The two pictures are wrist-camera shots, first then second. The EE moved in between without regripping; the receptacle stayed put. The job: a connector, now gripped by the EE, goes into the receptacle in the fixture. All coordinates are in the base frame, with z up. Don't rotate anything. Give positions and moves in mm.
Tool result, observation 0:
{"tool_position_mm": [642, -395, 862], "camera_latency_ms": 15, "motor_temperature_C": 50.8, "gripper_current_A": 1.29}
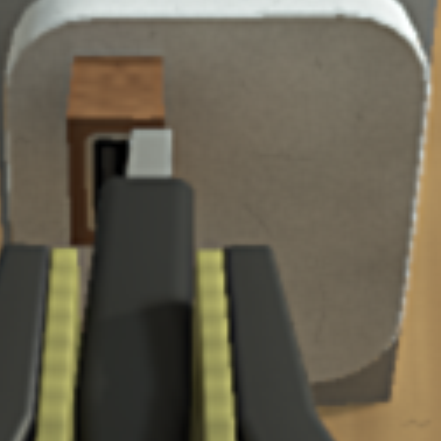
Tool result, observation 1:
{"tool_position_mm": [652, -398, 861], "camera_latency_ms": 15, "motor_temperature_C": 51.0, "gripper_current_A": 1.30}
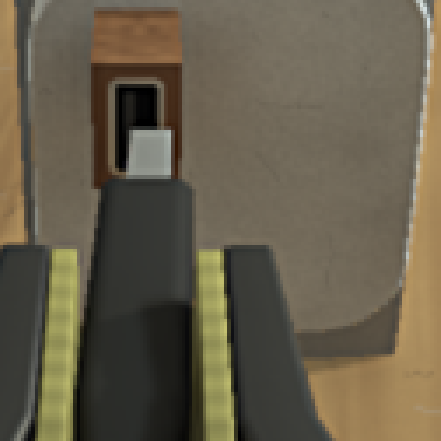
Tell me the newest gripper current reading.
1.30 A
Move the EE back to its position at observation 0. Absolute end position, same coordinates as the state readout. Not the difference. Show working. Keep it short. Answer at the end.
Now at [652, -398, 861]
Move by [-10, 3, 1]
x: 652 - 10 = 642
y: -398 + 3 = -395
z: 861 + 1 = 862
Answer: [642, -395, 862]
